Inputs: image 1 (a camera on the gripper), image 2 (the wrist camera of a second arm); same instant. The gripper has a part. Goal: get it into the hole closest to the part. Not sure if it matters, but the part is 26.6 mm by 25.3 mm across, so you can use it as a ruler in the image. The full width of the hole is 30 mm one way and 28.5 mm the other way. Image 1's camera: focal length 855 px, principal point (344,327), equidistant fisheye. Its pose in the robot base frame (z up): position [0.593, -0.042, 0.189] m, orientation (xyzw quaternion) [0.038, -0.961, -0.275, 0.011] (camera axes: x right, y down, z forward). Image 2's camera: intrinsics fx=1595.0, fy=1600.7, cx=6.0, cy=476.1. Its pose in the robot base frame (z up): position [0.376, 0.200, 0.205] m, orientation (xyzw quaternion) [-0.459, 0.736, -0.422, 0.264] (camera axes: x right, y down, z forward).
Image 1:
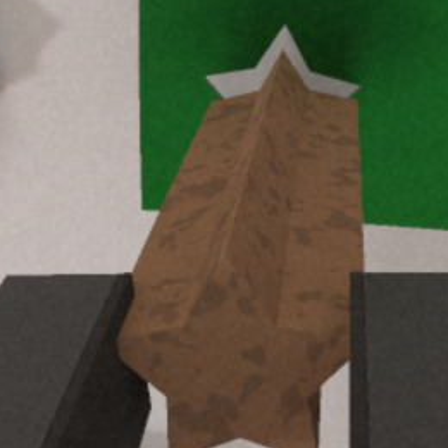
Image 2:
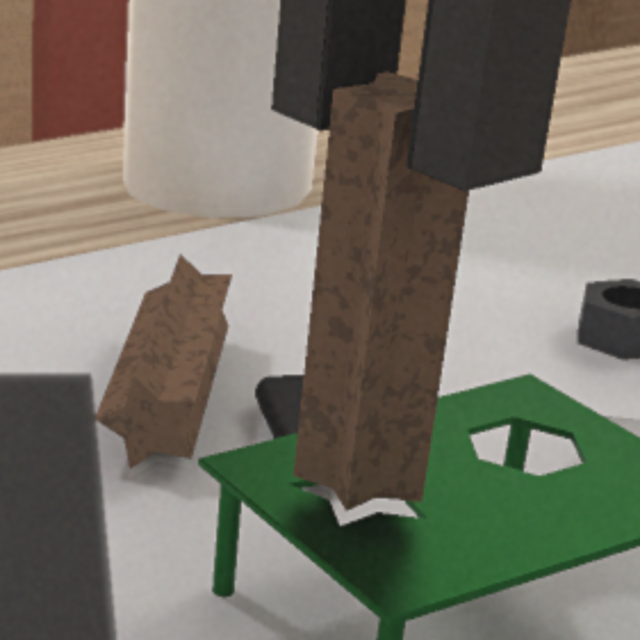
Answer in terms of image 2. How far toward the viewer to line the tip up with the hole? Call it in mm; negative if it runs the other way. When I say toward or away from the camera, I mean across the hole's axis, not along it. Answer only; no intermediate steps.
-2.1

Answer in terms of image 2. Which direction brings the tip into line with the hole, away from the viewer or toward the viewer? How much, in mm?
away, 2.1 mm

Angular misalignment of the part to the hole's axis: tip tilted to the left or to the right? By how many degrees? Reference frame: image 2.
0 degrees

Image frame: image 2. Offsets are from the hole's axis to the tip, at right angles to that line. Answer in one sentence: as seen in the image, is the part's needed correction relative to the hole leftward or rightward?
Its needed correction is rightward.

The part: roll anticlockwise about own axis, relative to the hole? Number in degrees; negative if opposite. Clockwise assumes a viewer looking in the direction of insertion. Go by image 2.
5

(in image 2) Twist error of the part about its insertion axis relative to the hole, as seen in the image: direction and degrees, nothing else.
counterclockwise 5°

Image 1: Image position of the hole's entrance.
(280,105)

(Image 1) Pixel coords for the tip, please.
(284,122)

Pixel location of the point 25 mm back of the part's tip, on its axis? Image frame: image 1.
(274,171)

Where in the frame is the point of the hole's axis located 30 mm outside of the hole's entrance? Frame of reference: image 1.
(267,162)

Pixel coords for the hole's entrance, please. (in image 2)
(363,490)

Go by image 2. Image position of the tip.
(361,478)

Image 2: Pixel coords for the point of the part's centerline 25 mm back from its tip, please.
(375,370)

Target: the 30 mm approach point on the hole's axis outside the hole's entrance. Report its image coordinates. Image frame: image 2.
(380,361)

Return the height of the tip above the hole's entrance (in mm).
3.9 mm

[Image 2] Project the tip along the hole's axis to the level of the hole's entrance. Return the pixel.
(359,495)

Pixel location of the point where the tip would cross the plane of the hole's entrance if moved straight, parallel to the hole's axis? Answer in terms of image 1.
(286,115)
